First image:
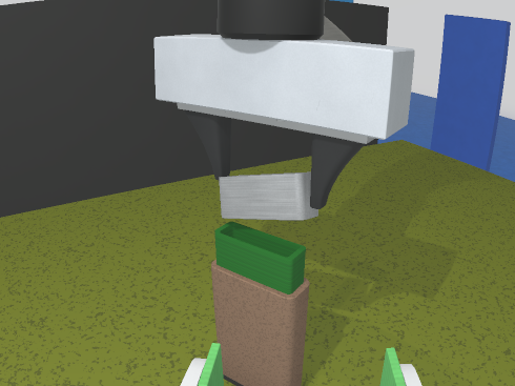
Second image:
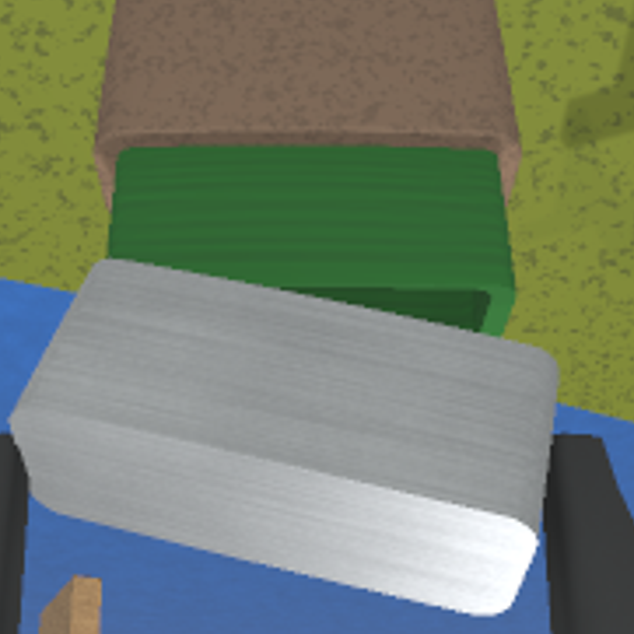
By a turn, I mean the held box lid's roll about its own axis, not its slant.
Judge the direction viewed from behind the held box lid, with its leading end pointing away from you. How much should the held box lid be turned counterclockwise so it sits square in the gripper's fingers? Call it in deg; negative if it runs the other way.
2
